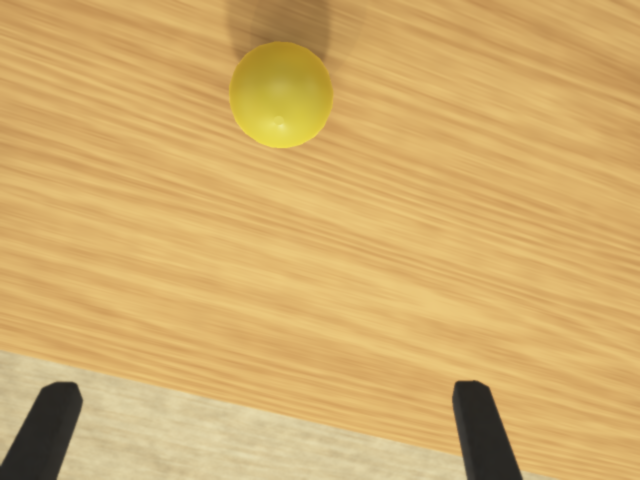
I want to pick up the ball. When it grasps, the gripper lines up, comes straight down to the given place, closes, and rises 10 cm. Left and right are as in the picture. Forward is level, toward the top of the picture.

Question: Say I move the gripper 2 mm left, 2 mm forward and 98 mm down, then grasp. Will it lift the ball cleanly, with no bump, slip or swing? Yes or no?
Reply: No

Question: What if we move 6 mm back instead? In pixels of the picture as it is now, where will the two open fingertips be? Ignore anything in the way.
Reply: (86, 411) and (448, 410)

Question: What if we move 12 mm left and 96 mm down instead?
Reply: (133, 131) and (359, 130)

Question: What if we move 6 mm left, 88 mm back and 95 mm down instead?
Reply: (190, 338) and (367, 338)
